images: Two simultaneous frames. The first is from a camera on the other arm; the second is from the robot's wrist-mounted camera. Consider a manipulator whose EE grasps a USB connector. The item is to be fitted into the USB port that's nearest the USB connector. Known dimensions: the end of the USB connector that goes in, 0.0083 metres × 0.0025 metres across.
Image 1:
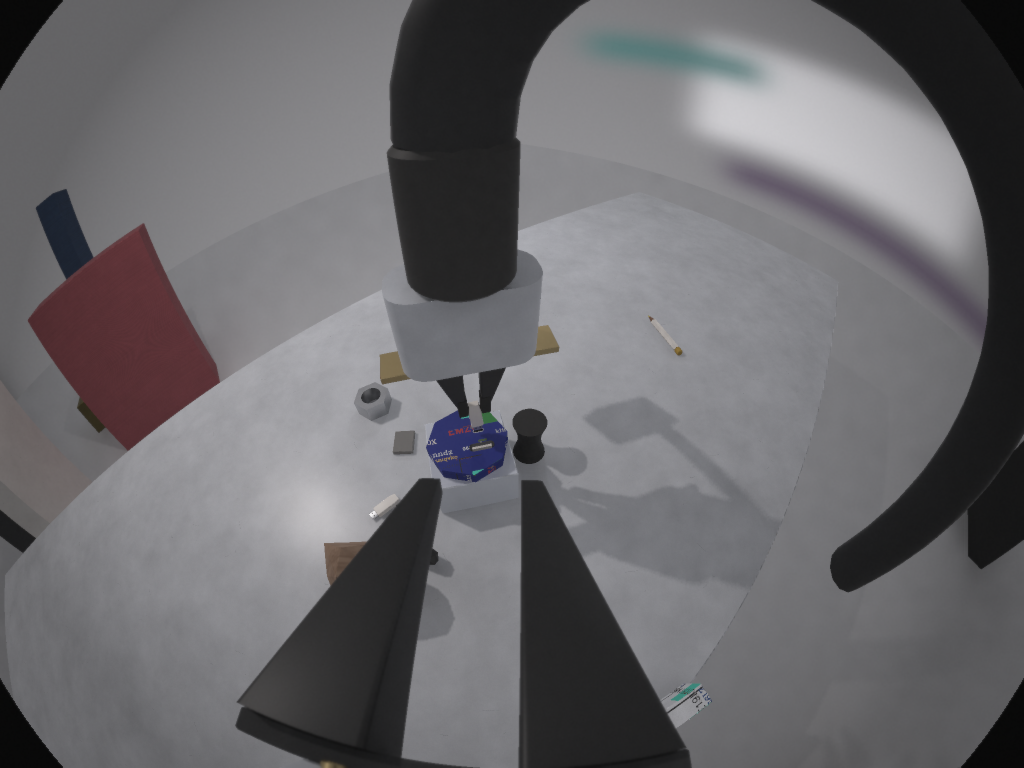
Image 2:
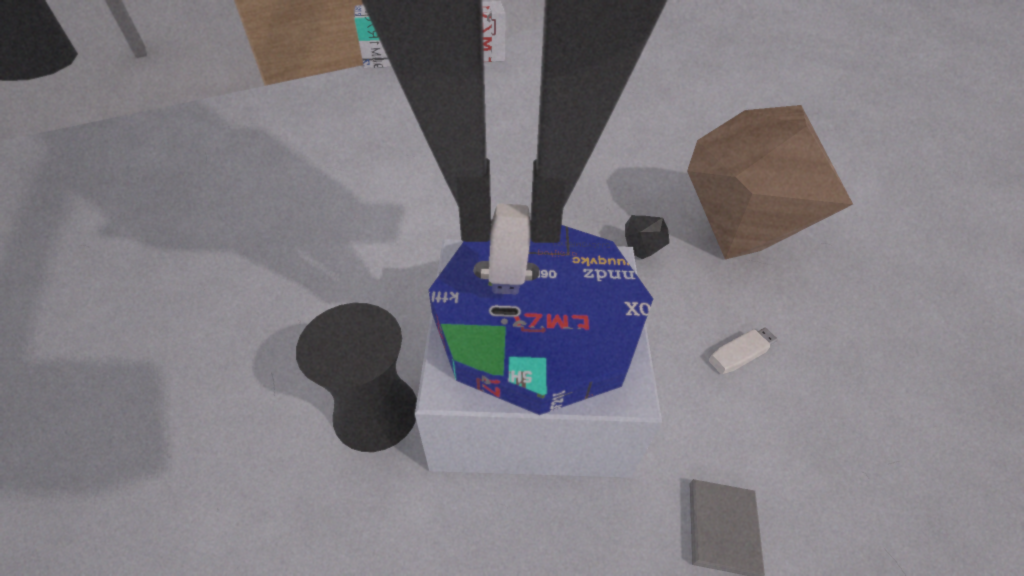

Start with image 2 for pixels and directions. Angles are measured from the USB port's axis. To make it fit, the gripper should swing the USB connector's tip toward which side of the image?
Right

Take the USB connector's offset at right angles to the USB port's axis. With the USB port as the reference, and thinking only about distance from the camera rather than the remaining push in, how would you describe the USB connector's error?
Further from the camera than the target
